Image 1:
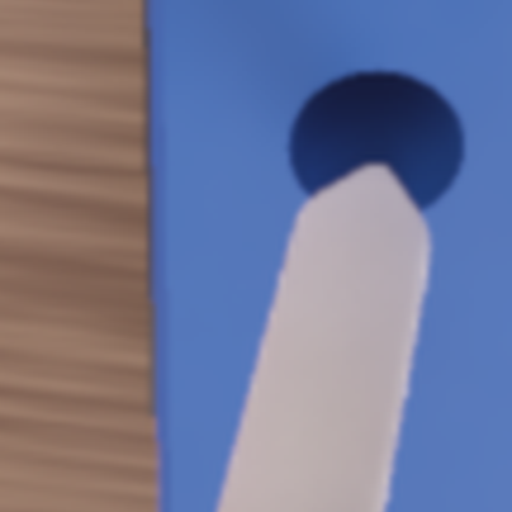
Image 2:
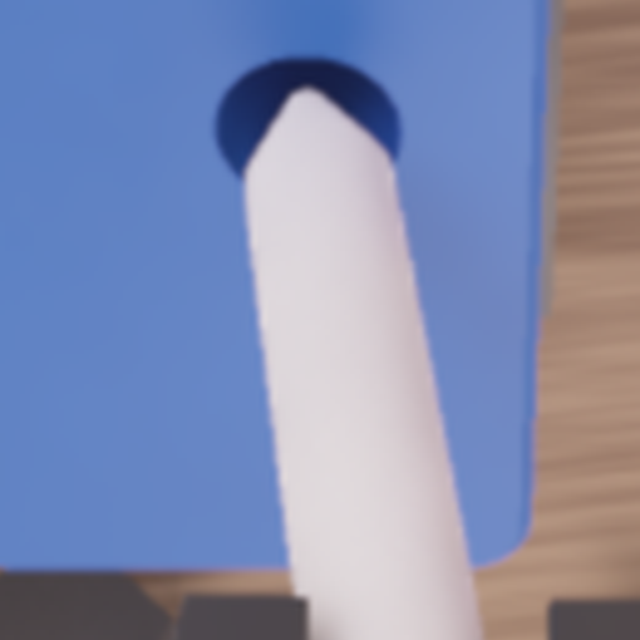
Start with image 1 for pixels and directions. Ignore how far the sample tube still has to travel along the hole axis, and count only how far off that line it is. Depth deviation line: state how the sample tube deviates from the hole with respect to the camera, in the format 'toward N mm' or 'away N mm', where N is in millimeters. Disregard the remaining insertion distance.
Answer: away 2.5 mm
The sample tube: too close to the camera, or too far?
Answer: Too far
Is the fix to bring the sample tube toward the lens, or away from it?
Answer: Toward the lens, 2.5 mm.
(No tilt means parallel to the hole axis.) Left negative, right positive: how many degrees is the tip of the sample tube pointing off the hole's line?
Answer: 8°
